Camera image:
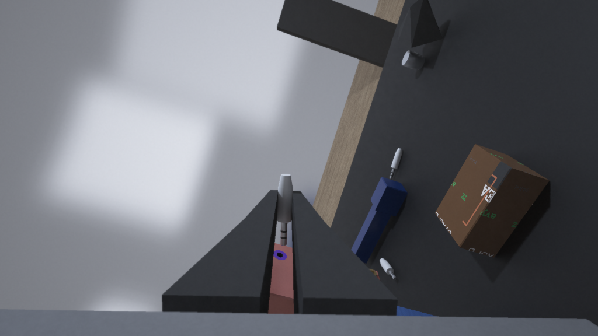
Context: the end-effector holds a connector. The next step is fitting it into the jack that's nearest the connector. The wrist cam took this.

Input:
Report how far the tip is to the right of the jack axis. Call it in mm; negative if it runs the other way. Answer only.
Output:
0

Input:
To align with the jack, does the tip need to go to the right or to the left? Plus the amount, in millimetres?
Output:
0 mm

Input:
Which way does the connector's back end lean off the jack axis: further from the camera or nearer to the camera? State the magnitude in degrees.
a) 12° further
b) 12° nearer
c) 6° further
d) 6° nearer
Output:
a

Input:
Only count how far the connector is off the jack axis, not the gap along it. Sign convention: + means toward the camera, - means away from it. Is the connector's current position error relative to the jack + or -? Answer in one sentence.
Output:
The error is +.

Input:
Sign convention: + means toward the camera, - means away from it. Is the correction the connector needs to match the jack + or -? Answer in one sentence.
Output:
The correction is -.

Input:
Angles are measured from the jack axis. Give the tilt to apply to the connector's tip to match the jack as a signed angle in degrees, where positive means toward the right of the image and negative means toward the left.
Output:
-17°

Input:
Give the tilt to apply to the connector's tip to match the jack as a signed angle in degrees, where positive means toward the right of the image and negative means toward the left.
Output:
-17°

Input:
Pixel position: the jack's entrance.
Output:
(279, 255)

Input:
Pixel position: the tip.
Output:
(283, 245)

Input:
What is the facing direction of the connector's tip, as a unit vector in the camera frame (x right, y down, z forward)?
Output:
[-0.04, 0.99, 0.16]

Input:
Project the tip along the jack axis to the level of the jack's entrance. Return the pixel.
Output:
(278, 257)
